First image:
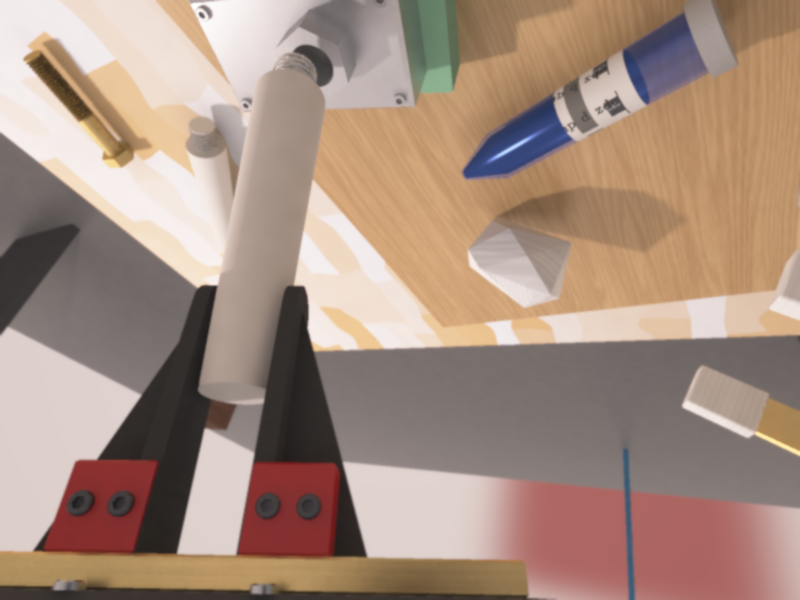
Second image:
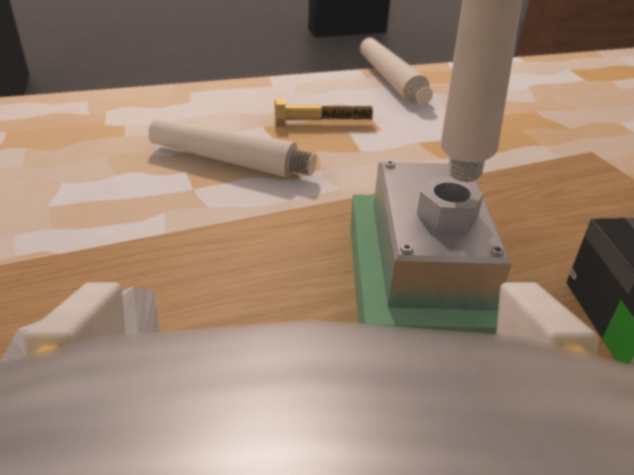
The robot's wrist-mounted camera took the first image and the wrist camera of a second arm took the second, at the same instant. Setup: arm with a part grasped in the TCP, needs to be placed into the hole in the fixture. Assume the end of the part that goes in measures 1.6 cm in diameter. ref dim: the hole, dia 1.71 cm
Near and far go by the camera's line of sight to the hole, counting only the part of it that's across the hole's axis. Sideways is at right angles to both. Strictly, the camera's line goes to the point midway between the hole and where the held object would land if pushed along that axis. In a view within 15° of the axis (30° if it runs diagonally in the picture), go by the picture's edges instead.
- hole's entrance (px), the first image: (312, 66)
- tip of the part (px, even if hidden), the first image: (295, 71)
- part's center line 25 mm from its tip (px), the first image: (287, 118)
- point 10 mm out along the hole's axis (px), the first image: (304, 81)
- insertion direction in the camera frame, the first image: [0.21, -0.82, 0.53]
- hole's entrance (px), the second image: (452, 192)
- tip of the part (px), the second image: (464, 171)
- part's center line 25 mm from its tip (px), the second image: (471, 127)
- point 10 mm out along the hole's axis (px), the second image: (456, 173)
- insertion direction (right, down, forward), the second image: [-0.03, 0.79, 0.61]
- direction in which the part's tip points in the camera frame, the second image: [0.07, 0.67, 0.74]
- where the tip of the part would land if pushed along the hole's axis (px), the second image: (460, 190)
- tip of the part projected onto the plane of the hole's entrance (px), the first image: (304, 55)
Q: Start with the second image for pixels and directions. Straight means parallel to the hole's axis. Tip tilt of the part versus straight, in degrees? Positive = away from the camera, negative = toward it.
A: +12°
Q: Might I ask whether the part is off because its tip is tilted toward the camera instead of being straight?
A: No
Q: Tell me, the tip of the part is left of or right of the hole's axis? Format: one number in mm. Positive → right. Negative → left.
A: 3.6
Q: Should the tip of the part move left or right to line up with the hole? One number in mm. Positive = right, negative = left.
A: -3.6
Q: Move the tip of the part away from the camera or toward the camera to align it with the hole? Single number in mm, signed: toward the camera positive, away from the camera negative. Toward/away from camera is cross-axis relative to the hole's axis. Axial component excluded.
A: 2.8
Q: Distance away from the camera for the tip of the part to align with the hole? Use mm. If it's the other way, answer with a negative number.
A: -2.8
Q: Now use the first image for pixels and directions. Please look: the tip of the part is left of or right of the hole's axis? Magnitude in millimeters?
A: 4.2 mm left
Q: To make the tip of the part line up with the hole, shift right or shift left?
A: right
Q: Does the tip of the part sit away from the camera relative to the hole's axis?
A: no
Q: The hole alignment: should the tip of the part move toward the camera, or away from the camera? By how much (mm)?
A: 1.9 mm away
